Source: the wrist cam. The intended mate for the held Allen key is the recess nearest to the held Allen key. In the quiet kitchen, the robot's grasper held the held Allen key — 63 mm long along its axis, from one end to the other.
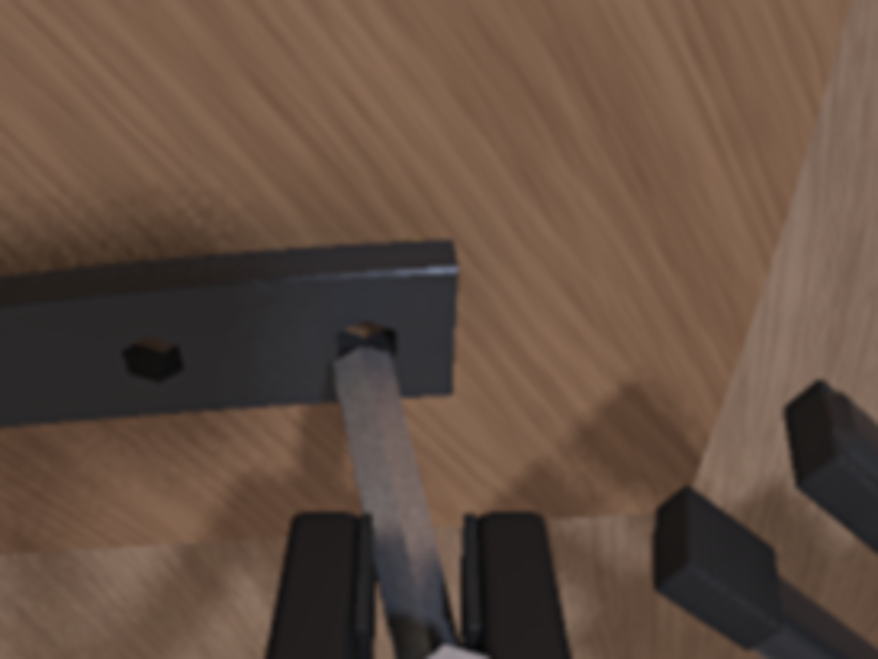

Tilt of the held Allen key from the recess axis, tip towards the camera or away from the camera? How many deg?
9° towards
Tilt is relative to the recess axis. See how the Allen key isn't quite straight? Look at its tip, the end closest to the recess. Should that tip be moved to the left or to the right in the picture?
Right
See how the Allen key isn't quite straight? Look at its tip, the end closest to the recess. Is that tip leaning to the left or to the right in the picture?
Left
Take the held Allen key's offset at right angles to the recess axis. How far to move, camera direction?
2 mm toward the camera.
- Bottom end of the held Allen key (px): [361, 363]
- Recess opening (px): [367, 344]
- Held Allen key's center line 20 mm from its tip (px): [386, 475]
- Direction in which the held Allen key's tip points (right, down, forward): [-0.21, -0.87, 0.44]
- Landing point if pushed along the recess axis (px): [360, 354]
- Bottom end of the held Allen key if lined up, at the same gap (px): [367, 354]
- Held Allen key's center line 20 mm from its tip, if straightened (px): [367, 466]
